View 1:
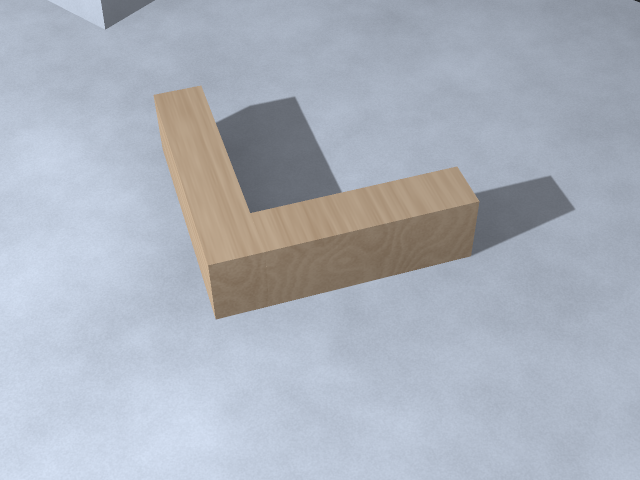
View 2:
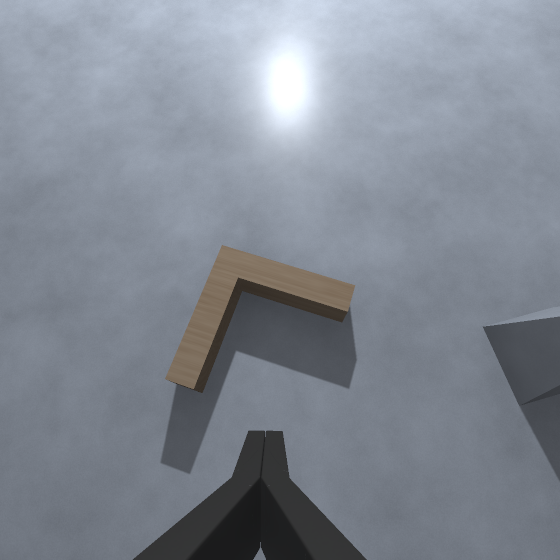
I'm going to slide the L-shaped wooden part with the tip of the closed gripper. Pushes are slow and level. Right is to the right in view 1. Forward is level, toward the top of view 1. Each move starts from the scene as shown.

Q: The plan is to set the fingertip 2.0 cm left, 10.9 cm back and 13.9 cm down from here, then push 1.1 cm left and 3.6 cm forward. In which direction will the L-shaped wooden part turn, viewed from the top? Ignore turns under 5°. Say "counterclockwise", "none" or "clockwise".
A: counterclockwise

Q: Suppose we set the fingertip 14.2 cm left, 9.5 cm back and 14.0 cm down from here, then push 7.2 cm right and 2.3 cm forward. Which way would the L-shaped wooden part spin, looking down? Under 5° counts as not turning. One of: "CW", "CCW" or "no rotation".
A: no rotation

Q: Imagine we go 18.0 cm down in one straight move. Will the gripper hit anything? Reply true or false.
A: true
